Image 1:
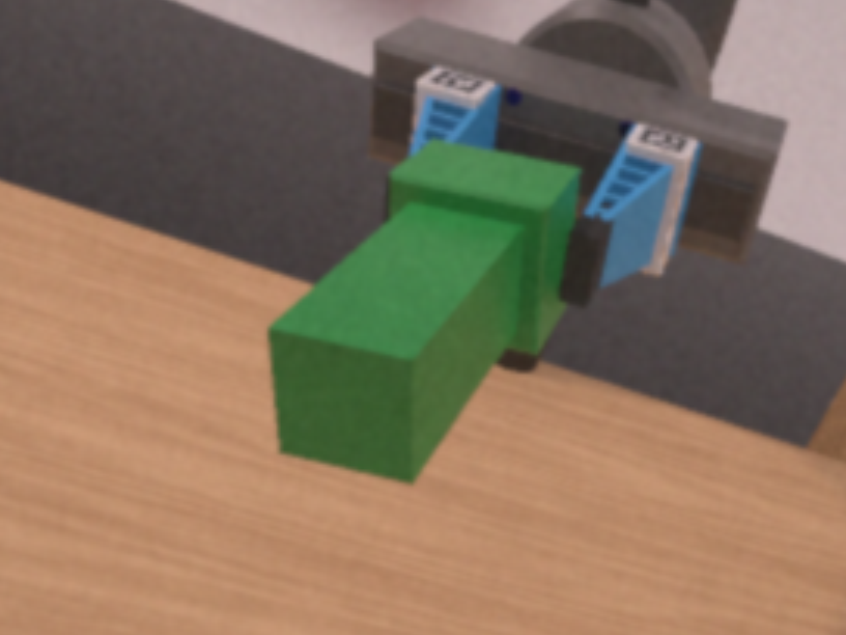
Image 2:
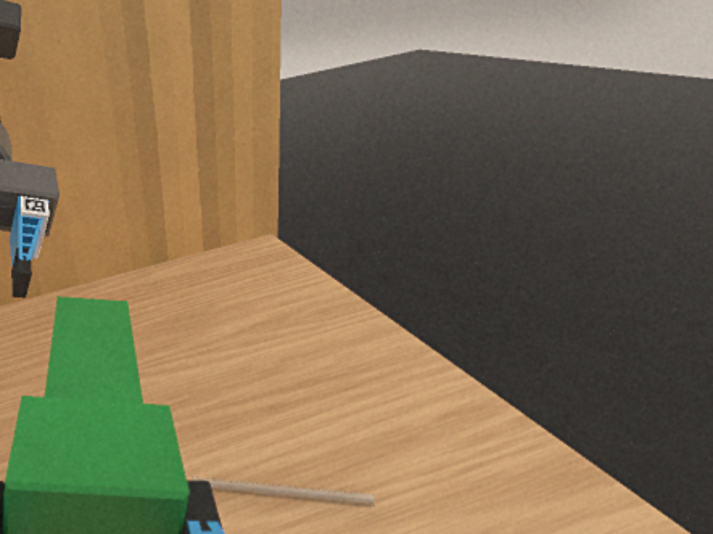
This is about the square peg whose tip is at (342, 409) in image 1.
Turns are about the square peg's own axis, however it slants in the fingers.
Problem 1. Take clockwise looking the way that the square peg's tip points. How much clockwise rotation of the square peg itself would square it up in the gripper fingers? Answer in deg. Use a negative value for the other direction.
-5
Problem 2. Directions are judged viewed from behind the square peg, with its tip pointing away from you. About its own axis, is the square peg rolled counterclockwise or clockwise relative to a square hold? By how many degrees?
5 degrees clockwise
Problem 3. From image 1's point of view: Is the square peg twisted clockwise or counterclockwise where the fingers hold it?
Counterclockwise
